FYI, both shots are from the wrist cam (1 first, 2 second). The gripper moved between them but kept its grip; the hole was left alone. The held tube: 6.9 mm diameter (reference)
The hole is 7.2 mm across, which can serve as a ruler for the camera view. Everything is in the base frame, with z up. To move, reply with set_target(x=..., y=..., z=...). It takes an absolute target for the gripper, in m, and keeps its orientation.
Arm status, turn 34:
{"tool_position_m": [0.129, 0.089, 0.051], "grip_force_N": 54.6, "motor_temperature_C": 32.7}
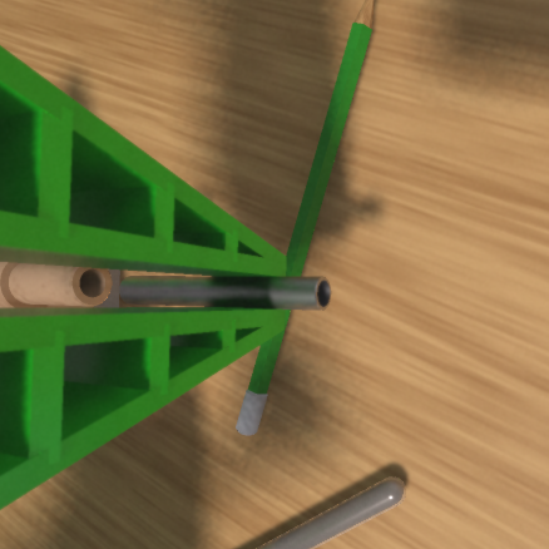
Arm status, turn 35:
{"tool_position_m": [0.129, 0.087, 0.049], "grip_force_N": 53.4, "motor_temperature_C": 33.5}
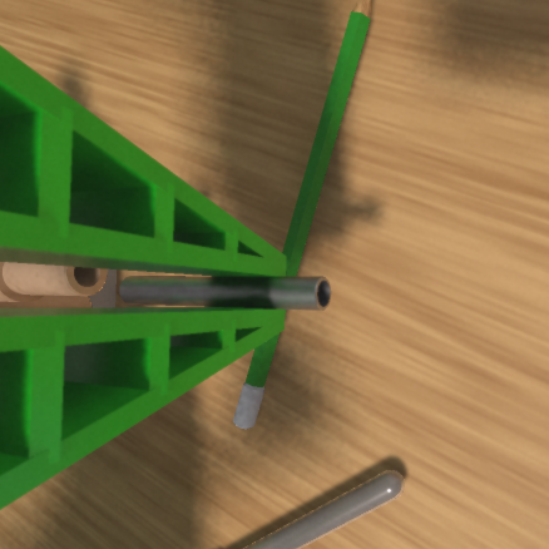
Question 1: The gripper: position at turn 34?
[0.129, 0.089, 0.051]
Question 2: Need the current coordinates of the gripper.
[0.129, 0.087, 0.049]
